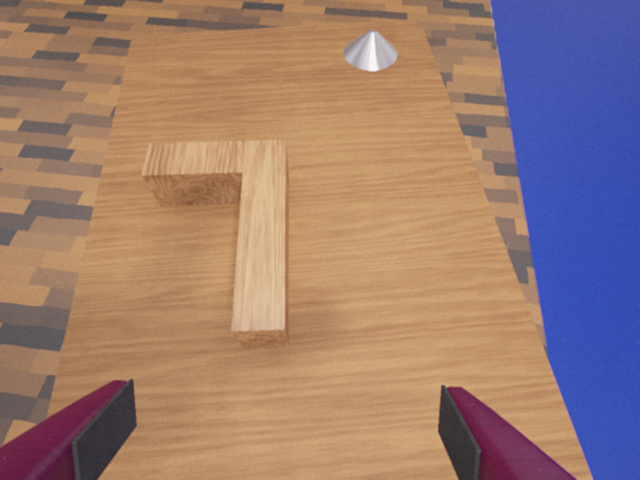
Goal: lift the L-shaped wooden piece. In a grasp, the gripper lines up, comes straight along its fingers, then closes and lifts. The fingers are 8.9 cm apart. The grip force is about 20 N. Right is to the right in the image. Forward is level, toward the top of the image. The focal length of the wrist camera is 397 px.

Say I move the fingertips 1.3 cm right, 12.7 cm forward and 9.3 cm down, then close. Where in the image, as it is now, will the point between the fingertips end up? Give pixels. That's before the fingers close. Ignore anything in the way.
(324, 216)

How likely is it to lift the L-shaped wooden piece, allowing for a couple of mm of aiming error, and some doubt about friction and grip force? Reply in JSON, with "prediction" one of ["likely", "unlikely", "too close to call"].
{"prediction": "unlikely"}
